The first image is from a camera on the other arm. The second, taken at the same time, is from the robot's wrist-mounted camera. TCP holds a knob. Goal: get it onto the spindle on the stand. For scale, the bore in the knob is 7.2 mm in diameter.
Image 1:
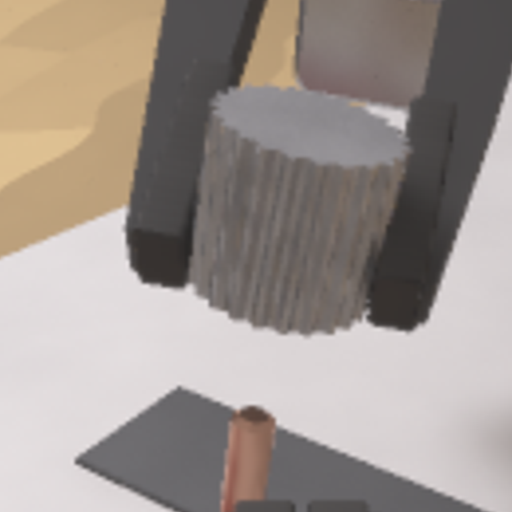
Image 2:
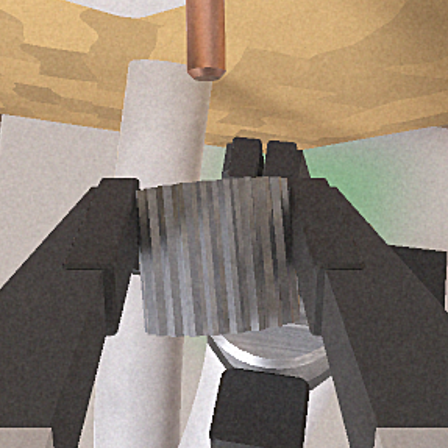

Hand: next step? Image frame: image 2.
Swing the knob's back end 4.0° left, pivoting on its leading end. Shift the knob 4 mm to the far side. Then slide it straight on.
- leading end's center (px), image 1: (277, 287)
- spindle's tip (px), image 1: (254, 414)
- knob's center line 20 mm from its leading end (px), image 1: (306, 149)
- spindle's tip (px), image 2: (206, 78)
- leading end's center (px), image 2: (210, 186)
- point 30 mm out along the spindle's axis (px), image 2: (209, 248)
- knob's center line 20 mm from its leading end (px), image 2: (221, 304)
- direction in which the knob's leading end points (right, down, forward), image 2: [-0.09, -1.00, 0.04]
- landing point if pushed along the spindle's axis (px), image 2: (208, 73)
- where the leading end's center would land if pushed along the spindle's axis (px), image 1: (261, 402)
